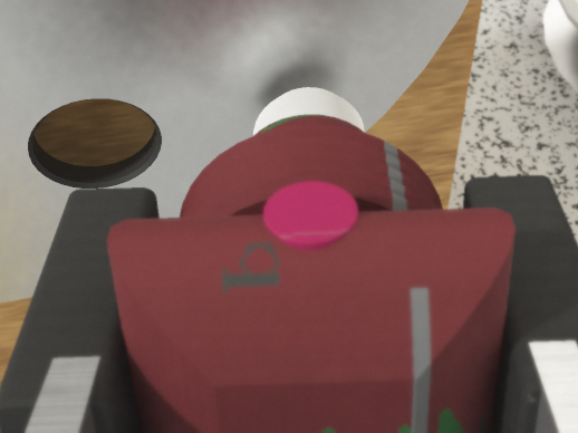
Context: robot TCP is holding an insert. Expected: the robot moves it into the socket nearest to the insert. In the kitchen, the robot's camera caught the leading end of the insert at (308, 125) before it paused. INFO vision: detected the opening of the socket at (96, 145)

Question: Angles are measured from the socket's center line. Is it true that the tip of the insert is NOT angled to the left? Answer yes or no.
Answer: yes
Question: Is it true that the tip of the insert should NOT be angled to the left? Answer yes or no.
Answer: no
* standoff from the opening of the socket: 4.1 mm
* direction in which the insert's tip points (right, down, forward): [-0.02, -0.47, 0.88]
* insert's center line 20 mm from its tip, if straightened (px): (342, 241)
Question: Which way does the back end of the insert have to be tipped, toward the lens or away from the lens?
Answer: Away from the lens
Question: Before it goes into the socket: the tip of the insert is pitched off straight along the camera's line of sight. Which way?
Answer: Away from the lens
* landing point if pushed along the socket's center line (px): (303, 105)
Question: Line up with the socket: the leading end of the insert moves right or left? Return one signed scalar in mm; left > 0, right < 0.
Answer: 29.7
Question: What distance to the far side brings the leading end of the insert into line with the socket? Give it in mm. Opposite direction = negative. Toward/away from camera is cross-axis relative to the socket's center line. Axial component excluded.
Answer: 0.8
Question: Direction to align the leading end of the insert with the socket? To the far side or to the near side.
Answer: far side
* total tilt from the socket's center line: 17°
